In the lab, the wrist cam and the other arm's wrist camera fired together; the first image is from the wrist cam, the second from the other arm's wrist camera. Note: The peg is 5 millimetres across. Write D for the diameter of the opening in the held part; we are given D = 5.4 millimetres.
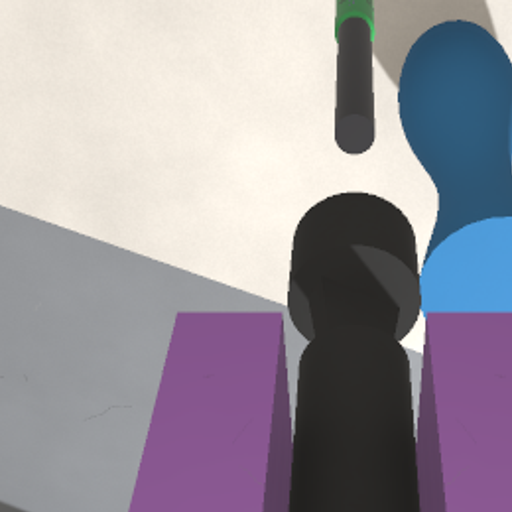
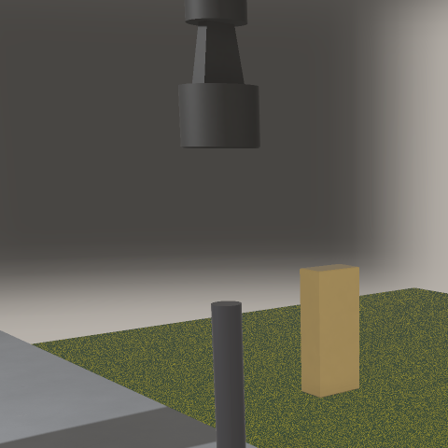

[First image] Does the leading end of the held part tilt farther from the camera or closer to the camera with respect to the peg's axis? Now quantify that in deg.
0 degrees
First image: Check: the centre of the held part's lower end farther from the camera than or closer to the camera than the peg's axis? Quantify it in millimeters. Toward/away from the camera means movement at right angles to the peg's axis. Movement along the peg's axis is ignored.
0 mm
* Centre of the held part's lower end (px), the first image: [354, 247]
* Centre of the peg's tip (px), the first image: [354, 134]
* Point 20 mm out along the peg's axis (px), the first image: [354, 221]
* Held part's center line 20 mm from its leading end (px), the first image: [354, 377]
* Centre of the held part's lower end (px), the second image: [220, 148]
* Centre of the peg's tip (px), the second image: [226, 303]
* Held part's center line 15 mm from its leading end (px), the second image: [217, 49]
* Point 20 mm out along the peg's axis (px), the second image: [221, 181]
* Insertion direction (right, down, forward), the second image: [0.00, 0.98, 0.22]
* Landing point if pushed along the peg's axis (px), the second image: [226, 303]
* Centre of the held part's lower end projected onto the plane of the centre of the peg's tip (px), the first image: [354, 134]
